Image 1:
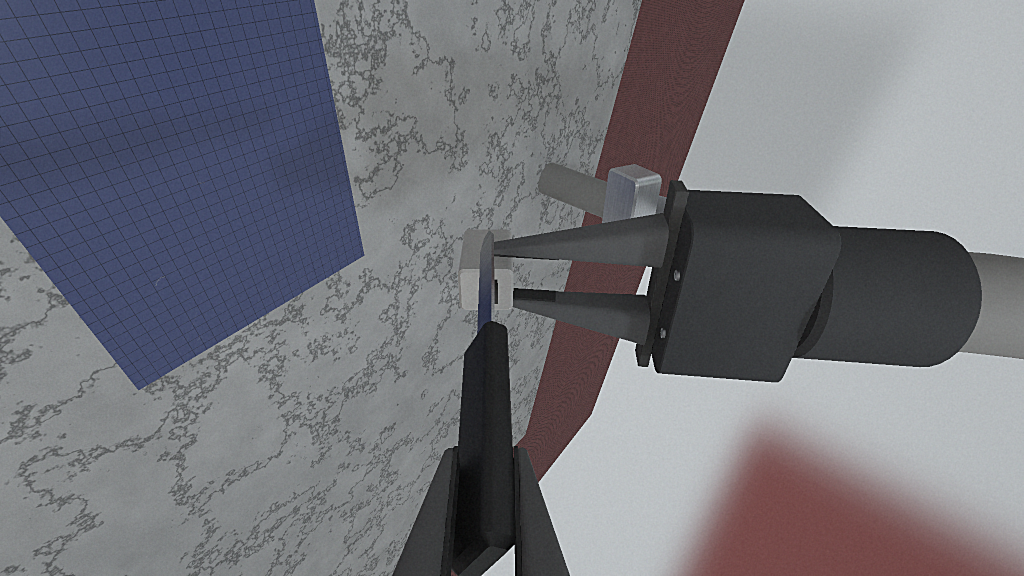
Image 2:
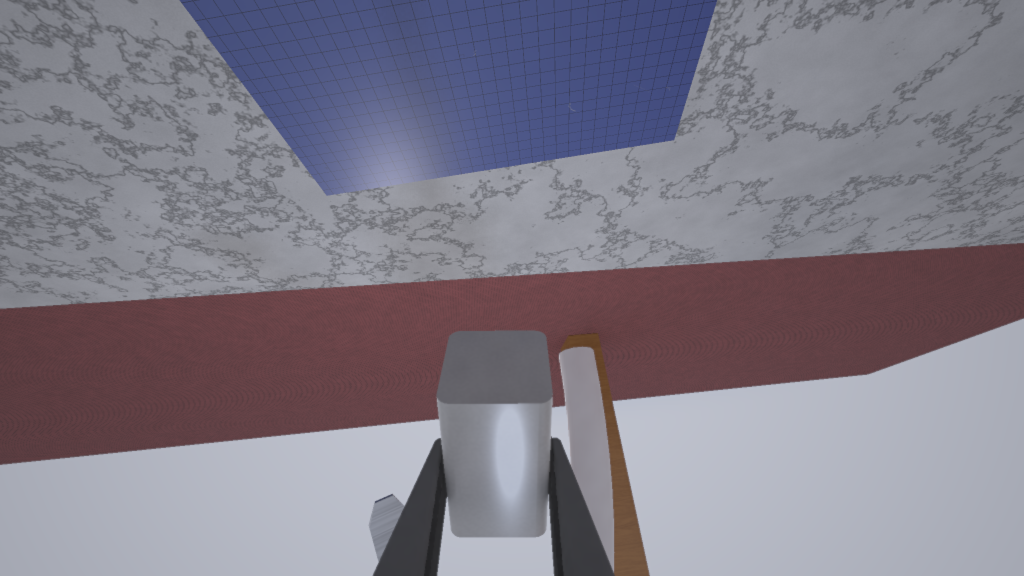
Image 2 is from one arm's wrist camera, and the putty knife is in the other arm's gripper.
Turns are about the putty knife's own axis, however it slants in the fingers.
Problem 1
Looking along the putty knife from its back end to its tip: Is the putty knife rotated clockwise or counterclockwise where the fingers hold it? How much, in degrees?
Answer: Clockwise, 29°
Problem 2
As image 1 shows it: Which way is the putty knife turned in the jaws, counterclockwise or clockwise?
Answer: Clockwise
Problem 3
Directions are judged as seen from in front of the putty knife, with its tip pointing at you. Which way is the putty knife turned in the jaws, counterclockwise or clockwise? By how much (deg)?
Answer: Counterclockwise, 29°
